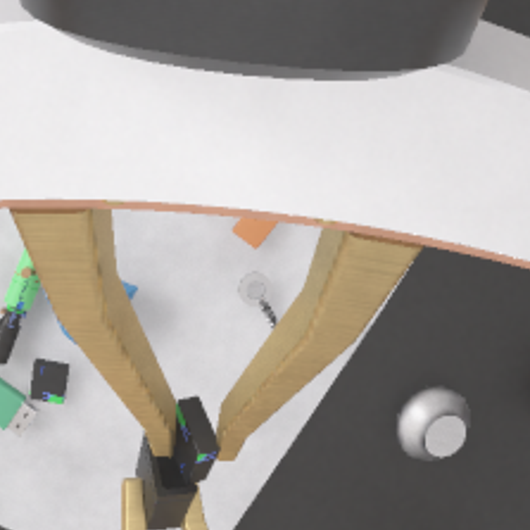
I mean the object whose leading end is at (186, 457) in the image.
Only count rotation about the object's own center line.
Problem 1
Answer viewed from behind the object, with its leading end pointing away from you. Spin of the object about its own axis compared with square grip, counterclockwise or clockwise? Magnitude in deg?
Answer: Counterclockwise, 25.0°
